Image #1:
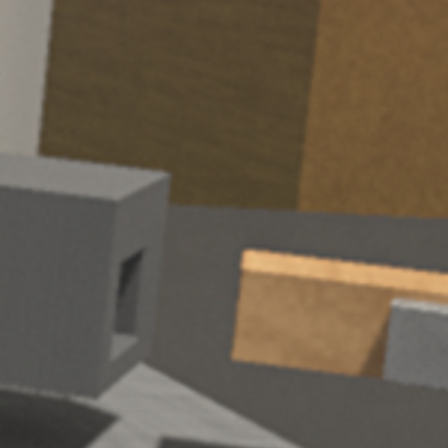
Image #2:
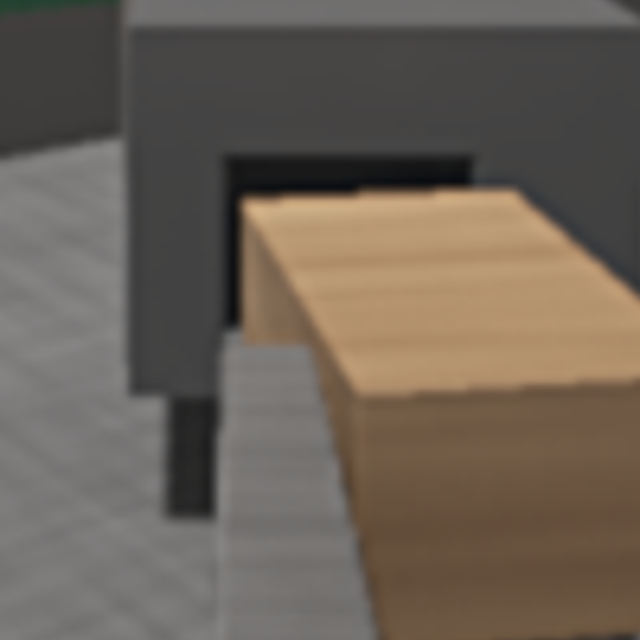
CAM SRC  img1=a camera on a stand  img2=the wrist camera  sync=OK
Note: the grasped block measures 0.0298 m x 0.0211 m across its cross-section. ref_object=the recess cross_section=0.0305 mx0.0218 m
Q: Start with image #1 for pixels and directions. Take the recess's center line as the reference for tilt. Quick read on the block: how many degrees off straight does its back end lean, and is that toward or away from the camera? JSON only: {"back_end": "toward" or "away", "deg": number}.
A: {"back_end": "away", "deg": 8}
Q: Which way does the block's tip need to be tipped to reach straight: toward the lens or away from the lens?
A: Away from the lens, by 8°.
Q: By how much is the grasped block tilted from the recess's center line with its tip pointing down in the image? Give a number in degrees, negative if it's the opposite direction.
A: 1
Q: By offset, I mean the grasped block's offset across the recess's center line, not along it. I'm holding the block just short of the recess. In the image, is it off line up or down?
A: up
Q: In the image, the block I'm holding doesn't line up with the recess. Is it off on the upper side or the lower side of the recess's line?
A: upper
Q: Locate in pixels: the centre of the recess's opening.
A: (129, 302)
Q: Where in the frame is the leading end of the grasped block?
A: (237, 303)
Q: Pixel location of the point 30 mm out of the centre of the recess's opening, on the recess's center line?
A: (254, 320)
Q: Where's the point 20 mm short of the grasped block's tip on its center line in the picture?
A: (323, 314)
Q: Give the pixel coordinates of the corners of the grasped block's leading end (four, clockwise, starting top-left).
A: (243, 252), (233, 334), (231, 356), (241, 270)
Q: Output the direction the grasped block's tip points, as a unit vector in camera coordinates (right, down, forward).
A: [-0.97, -0.12, 0.20]
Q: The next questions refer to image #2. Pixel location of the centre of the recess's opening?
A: (351, 247)
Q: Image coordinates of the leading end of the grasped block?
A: (376, 291)
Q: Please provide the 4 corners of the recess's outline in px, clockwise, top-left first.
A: (228, 160), (473, 160), (473, 335), (228, 335)
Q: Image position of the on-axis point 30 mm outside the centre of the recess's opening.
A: (382, 338)
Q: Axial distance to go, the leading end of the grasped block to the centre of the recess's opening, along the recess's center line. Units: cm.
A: 2.56 cm
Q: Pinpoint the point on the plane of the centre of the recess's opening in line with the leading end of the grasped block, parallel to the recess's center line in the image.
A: (350, 219)
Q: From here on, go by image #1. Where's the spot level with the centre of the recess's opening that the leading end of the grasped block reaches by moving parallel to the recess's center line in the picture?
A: (130, 288)
